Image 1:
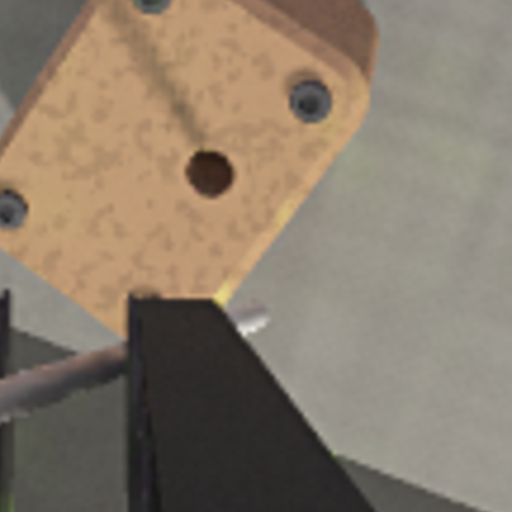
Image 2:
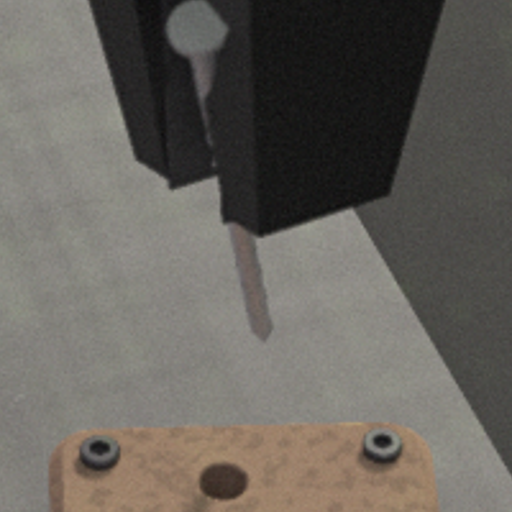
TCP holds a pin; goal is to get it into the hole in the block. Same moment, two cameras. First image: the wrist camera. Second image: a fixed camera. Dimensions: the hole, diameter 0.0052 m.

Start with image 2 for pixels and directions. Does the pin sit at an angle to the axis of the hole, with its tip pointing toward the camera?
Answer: no
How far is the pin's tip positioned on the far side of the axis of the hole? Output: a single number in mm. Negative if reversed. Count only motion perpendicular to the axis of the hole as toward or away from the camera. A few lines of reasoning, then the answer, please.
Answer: Image 2: tip at (264, 340), hole at (223, 481)
Image 1: tip at (267, 311), hole at (209, 173)
Let g be the gap along the axis, d the offset away from image 2's camera, and s the offset to the right in image 2
s ≈ 4.0 mm
In image 2 it looks 15.1 mm out along the axis: 0.68 g + 0.74 d - 0.01 s = 15.1
In image 1 it looks 10.9 mm across the axis (right is positive): 0.97 d - 0.24 s = 10.9
Solving: g = 9.0 mm, d = 12.2 mm
So: 12.2
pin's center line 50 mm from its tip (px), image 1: (34, 389)
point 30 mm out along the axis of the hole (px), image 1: (152, 290)
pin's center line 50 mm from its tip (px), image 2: (216, 116)
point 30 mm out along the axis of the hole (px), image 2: (228, 278)
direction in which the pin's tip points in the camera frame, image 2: [0.14, 0.50, 0.86]
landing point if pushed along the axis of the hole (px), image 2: (262, 399)
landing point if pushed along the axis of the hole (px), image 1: (277, 274)
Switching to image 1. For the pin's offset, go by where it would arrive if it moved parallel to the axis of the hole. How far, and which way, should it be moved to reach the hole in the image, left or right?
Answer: 10.2 mm left
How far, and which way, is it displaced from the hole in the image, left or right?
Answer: 10.2 mm right
